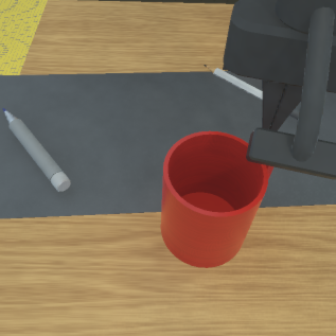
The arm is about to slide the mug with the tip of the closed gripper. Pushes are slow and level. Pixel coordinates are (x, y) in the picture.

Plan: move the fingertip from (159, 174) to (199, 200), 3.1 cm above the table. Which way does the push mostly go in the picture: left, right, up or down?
right

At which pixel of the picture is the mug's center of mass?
(212, 202)

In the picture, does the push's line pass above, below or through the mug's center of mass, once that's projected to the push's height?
Through it

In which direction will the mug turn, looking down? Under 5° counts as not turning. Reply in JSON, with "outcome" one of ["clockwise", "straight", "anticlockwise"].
{"outcome": "straight"}
